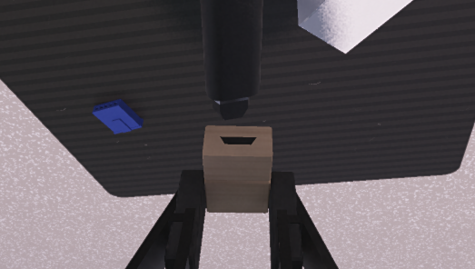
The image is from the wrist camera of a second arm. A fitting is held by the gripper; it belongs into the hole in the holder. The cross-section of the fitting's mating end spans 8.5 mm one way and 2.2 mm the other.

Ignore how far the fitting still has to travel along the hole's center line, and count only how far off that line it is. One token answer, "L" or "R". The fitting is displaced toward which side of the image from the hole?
L
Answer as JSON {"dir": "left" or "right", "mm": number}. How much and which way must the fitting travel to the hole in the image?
{"dir": "right", "mm": 1}
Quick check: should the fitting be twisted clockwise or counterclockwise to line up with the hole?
clockwise
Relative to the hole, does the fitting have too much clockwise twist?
No.
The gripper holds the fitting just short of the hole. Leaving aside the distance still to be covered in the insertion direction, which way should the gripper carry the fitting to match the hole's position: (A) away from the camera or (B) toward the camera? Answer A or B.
A
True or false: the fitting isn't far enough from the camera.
True
